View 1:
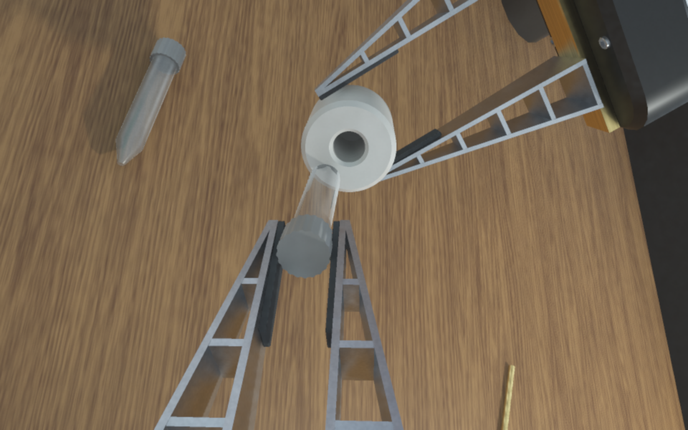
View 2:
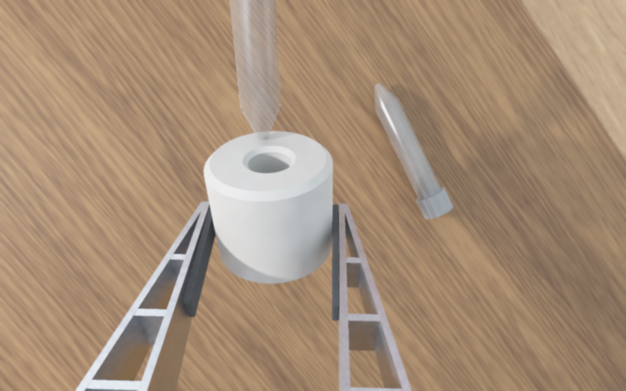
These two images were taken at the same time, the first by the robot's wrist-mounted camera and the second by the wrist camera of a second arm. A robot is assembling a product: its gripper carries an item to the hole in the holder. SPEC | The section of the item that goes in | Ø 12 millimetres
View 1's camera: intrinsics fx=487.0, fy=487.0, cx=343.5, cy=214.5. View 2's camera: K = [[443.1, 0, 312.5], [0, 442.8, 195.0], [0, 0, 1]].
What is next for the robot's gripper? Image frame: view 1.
Shift the item 6.9 mm right and 10.4 mm towards the camera. Then push it straight in.
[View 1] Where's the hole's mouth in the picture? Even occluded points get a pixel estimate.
[348, 148]
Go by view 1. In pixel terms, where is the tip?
[327, 169]
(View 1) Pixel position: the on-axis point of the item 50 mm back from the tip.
[312, 222]
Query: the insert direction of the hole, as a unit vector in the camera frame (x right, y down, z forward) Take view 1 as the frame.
[0.05, -0.43, 0.90]
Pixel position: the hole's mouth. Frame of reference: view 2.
[269, 158]
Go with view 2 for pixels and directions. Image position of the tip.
[262, 137]
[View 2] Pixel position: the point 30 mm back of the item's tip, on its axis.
[255, 41]
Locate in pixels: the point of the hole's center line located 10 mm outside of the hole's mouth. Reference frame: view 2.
[266, 128]
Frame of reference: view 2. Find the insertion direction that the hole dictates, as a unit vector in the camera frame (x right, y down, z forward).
[0.02, 0.81, 0.58]
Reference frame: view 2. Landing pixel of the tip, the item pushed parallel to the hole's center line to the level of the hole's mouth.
[262, 139]
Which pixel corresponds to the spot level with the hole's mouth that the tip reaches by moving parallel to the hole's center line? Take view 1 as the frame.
[327, 169]
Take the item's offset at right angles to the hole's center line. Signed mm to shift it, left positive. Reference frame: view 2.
-1.4 mm
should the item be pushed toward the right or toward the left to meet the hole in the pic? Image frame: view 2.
toward the right
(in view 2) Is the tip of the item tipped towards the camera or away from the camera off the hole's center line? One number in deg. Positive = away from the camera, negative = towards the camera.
-0.1
